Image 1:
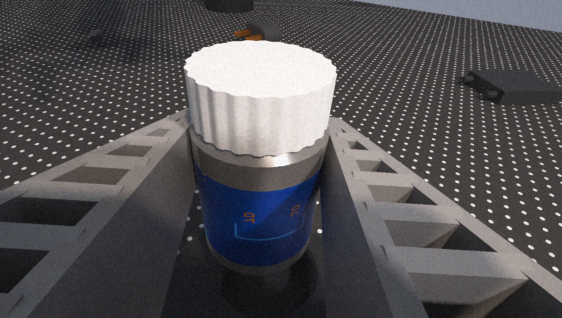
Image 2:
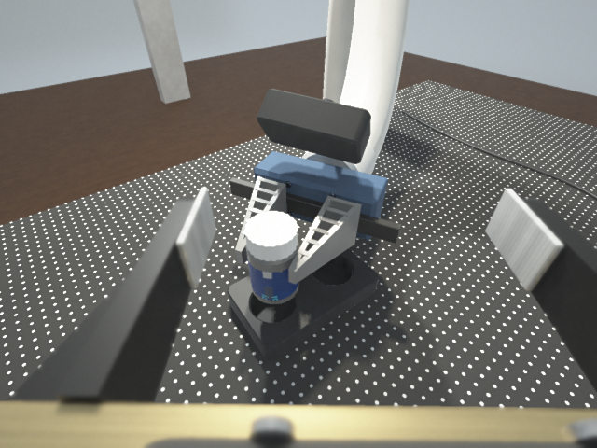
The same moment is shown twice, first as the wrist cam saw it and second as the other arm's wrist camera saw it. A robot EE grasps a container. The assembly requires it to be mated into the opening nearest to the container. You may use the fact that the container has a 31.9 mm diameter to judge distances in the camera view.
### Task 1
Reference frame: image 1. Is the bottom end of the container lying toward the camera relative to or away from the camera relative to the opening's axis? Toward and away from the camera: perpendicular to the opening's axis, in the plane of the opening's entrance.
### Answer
away
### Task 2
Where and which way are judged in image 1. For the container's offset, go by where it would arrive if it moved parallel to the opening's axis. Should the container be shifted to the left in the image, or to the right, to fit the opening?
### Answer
It should be shifted to the right.
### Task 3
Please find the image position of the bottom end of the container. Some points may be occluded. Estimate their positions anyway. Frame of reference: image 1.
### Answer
[258, 231]
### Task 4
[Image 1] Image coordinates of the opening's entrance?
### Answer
[266, 268]
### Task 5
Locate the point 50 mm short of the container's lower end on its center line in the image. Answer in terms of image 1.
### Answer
[261, 81]
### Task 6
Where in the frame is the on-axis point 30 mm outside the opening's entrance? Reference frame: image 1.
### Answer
[269, 211]
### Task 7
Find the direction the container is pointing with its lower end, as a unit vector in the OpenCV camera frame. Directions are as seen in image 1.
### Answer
[-0.06, 0.78, 0.62]
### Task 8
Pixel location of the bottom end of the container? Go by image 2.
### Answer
[275, 286]
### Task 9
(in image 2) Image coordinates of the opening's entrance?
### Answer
[273, 301]
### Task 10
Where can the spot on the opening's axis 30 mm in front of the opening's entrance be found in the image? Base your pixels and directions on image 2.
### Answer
[271, 274]
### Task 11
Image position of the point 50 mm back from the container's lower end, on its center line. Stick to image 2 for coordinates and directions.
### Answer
[271, 232]
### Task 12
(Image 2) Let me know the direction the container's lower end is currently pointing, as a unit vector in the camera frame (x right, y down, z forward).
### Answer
[0.00, 0.76, 0.66]
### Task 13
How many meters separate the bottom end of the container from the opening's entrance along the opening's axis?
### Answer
0.0195 m
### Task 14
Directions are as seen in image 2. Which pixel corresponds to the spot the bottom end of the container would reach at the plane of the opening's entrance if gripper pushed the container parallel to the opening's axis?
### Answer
[276, 303]
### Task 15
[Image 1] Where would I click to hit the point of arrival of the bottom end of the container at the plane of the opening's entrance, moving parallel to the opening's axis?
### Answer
[257, 266]
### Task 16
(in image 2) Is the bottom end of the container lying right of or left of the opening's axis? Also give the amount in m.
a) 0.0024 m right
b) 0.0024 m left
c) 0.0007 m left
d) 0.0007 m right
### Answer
a
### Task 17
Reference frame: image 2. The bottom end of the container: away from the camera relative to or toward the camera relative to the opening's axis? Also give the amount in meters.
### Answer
toward, 0.0022 m
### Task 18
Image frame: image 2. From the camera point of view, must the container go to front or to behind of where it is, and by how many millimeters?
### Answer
To behind, 2.2 mm
